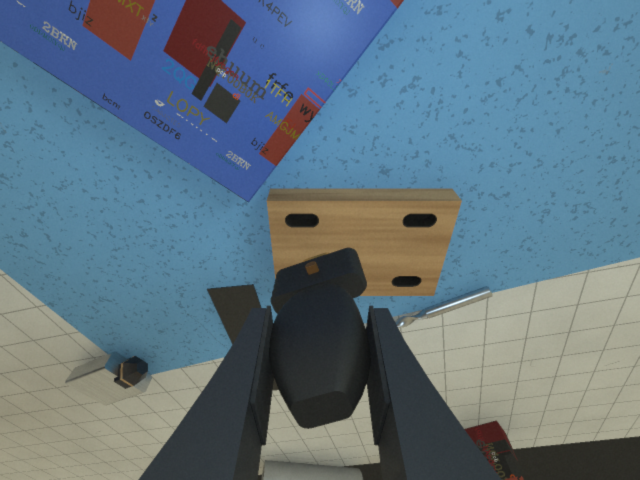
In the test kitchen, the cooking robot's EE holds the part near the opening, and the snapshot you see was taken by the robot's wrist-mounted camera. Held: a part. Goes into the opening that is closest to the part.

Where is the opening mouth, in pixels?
x=302, y=220
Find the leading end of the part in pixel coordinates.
x=317, y=261
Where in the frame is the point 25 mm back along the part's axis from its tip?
x=318, y=306
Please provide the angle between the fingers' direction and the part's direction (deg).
15
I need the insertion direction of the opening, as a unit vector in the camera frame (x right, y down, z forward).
[0.00, -0.58, 0.82]
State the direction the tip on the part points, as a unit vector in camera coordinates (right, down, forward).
[-0.02, -0.37, 0.93]
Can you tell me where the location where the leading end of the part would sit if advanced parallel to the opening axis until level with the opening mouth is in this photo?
x=317, y=224
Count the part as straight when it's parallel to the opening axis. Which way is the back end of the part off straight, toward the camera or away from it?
Toward the camera, by 14°.
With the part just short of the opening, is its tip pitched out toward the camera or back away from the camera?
Back away from the camera
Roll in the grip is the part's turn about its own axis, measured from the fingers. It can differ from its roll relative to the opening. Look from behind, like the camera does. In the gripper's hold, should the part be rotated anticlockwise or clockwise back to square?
It should be rotated clockwise by 19 degrees.
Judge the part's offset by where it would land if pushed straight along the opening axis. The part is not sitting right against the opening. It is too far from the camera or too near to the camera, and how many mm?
Too far from the camera, by 1.2 mm.
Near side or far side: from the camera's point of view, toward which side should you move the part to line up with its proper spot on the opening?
Near side
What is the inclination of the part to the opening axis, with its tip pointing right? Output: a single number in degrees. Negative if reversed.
0
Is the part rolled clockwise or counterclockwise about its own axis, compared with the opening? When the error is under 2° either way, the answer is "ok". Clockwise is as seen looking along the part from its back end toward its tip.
counterclockwise
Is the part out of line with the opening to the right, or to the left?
right
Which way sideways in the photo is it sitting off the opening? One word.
right
